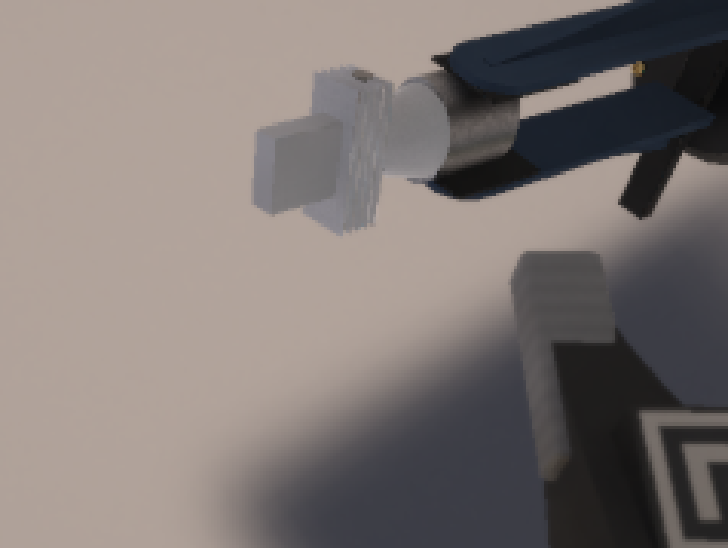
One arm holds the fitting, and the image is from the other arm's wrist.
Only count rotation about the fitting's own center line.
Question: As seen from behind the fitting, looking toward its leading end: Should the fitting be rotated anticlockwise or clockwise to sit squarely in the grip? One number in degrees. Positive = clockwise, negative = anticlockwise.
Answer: -12
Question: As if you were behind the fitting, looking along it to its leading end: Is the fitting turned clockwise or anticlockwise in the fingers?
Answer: clockwise
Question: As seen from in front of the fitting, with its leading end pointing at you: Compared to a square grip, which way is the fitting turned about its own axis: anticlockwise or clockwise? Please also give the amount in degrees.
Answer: anticlockwise, 12°
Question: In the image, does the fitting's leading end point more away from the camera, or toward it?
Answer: toward
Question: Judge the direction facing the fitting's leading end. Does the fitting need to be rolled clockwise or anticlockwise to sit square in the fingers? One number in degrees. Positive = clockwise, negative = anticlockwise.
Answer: 12
